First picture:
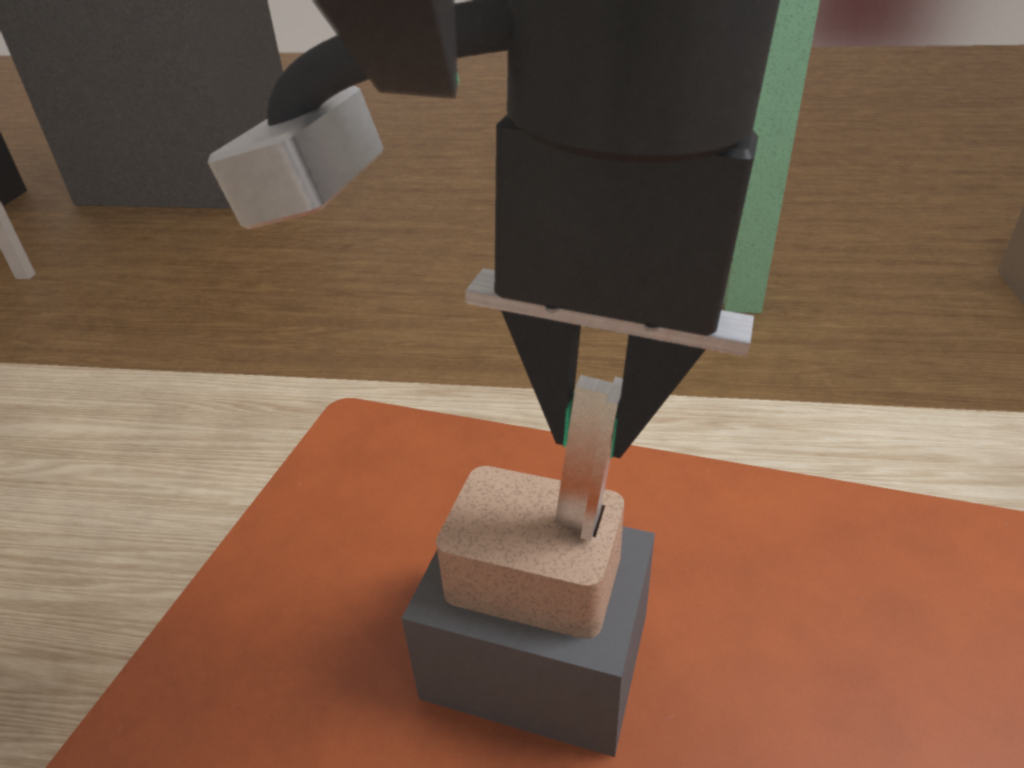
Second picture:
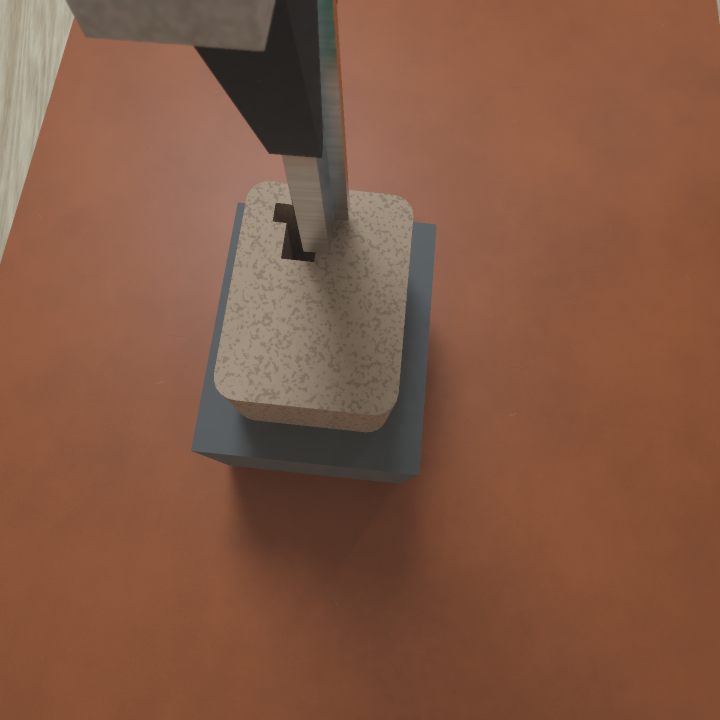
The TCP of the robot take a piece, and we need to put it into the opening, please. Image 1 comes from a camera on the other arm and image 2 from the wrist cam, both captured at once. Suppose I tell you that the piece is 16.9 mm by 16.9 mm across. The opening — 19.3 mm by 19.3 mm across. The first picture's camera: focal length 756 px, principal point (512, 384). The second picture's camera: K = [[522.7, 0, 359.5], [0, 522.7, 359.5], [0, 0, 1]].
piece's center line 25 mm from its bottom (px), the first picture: (583, 478)
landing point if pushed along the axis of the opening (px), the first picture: (576, 526)
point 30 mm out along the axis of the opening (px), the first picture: (579, 466)
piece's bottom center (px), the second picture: (320, 229)
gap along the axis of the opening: 3.1 mm
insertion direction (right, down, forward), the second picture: [-0.04, 0.27, 0.96]
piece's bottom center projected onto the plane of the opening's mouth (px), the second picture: (320, 234)
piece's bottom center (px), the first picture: (576, 521)
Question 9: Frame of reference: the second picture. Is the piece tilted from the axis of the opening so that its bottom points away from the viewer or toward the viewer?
toward
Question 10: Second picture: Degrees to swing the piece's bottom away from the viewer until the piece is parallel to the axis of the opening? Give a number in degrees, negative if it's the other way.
7
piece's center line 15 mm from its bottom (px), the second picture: (315, 197)
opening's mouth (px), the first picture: (579, 516)
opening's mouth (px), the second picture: (301, 232)
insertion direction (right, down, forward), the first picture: [0.04, 0.79, 0.61]
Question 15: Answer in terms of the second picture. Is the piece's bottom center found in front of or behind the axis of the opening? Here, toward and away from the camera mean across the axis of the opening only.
in front
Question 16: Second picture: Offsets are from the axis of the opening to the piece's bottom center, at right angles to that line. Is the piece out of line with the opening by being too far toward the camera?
Yes
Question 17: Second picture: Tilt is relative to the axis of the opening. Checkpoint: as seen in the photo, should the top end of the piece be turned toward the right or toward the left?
right
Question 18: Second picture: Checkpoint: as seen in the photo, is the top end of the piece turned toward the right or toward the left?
left
